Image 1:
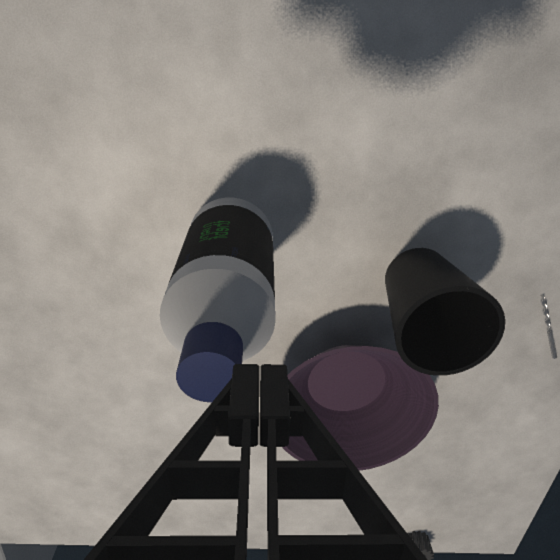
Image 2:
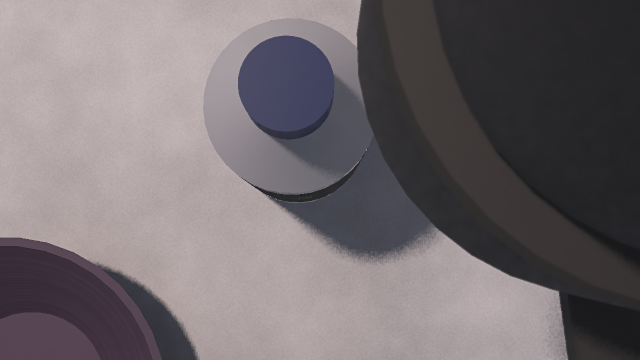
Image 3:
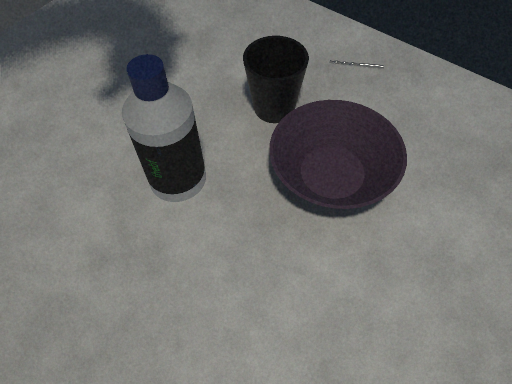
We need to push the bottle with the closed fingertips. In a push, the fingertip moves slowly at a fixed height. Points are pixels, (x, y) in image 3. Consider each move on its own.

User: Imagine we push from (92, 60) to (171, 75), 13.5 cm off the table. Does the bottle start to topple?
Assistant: Yes

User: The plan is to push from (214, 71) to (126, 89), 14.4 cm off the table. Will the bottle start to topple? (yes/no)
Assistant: yes

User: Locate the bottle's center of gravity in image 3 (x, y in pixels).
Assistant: (166, 140)
